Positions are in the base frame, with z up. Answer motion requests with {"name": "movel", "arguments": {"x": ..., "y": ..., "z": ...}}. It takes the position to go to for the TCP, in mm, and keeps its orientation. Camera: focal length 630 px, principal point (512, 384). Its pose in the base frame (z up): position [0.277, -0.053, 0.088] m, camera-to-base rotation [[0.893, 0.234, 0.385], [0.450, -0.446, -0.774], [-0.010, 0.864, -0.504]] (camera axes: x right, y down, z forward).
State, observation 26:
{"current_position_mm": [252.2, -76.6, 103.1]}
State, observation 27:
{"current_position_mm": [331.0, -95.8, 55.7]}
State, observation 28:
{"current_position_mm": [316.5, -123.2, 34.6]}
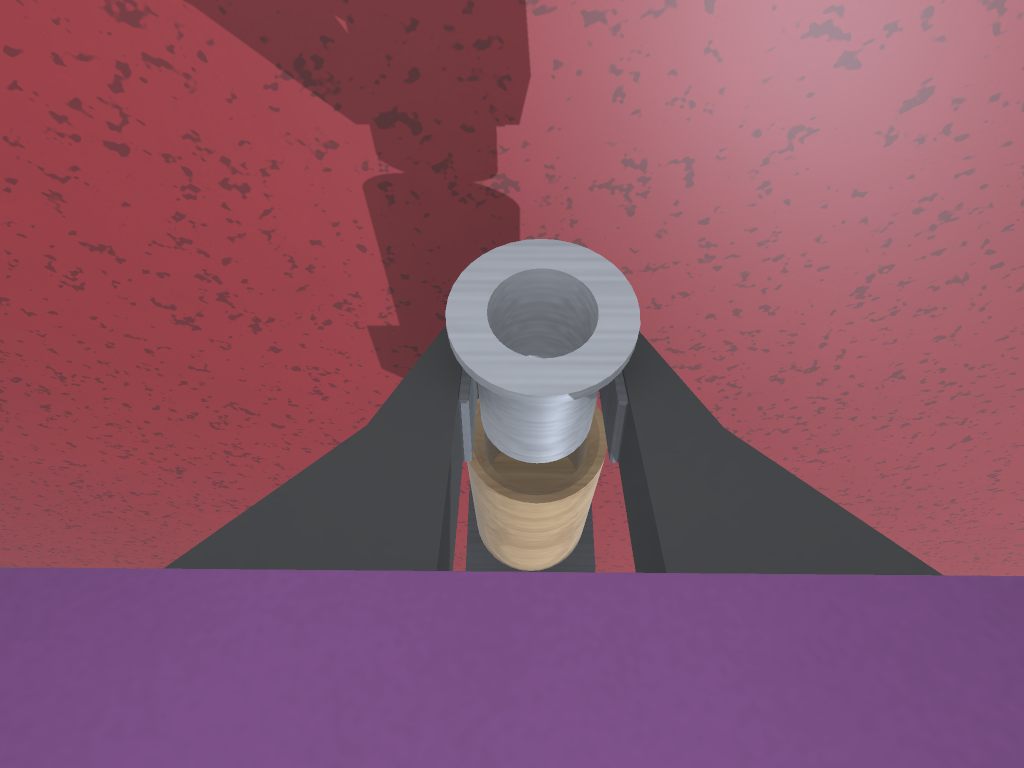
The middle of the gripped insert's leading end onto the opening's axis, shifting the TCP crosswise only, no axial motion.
{"name": "movel", "arguments": {"x": 316.6, "y": -123.2, "z": 34.7}}

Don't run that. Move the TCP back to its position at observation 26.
{"name": "movel", "arguments": {"x": 252.2, "y": -76.6, "z": 103.1}}
